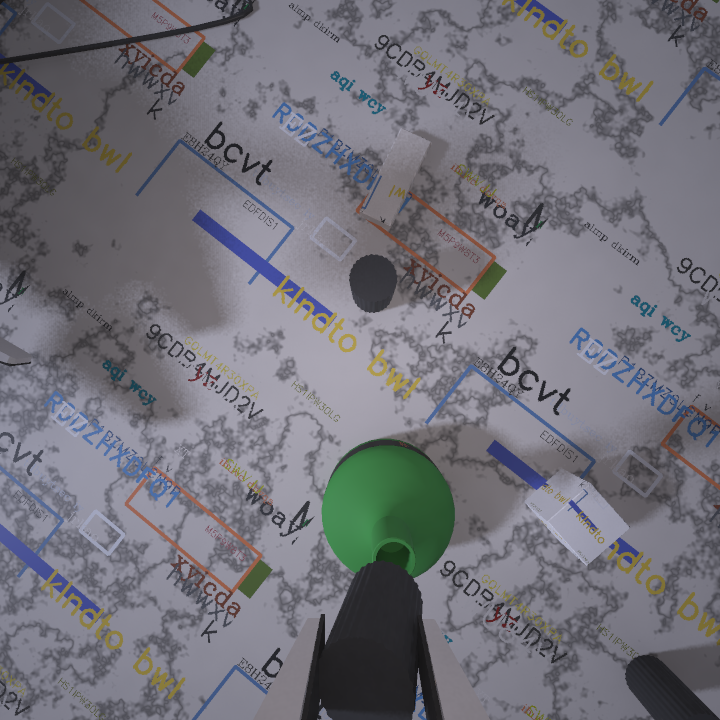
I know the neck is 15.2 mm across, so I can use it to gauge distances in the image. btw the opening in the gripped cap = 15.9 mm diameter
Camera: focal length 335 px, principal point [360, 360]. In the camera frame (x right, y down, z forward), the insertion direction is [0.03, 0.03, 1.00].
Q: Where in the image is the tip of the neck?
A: [394, 560]
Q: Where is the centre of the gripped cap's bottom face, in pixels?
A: [385, 598]
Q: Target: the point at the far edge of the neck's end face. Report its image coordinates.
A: [396, 582]
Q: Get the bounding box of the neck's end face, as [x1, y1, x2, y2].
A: [371, 537, 416, 582]
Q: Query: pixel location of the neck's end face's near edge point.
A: [391, 538]
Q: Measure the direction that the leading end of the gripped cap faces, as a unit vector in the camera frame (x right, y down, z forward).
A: [0.23, 0.03, 0.97]
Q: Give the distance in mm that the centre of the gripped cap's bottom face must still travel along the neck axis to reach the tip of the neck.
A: 19.1 mm
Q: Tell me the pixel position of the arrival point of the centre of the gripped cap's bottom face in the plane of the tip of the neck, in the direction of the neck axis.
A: [382, 559]
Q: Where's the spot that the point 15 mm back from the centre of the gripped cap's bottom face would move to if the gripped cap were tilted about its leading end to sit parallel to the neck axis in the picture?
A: [388, 640]
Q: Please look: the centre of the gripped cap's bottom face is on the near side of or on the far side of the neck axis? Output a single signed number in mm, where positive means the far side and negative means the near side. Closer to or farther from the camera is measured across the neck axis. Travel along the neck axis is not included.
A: -0.5
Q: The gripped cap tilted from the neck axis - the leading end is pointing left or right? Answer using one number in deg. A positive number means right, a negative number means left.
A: 12
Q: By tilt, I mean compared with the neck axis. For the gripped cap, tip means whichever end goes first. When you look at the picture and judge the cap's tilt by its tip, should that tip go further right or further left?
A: The tip should go further left.
